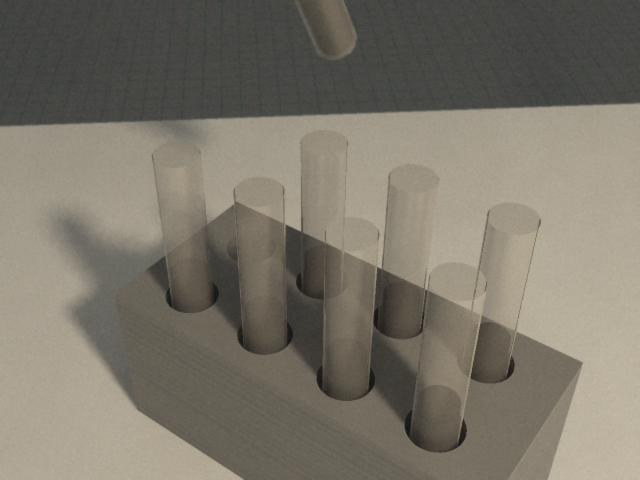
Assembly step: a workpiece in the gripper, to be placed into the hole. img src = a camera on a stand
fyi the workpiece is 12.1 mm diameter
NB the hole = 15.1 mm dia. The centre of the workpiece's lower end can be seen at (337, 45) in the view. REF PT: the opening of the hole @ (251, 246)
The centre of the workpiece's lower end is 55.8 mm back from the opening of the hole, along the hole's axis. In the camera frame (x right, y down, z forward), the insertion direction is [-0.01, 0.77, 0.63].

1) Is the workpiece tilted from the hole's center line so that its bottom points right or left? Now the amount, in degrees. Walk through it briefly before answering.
Bottom at (337, 45)
10 mm back along its center line: (326, 19)
If it were straight, that would be at (338, 12)
The difference has a component of 11.7 px left
At about 3.62 px/mm, that's 11.7 / 3.62 = 3.2 mm
Its upper end leans asin(3.2 / 10) = 19° that way, so its bottom points right
Answer: 19° right
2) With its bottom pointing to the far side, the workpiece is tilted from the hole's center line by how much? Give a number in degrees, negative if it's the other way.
+17
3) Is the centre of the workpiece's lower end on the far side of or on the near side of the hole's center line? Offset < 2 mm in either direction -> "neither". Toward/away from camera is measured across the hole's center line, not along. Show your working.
Bottom at (337, 45), hole at (251, 246)
Gap along the axis ≈ 55.8 mm
Pushed straight in, it lands at (333, 202)
Its miss has a component of 43.3 px to the far side
Scale that way ≈ 1.96 px/mm
Offset = 43.3 / 1.96 = 22.1 mm
Answer: far side
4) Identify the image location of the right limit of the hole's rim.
(276, 246)
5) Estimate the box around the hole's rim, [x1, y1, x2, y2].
[226, 231, 276, 263]
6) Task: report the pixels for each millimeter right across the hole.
3.3
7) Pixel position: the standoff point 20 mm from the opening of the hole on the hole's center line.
(248, 193)
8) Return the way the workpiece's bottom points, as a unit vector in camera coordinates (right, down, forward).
[0.31, 0.52, 0.80]
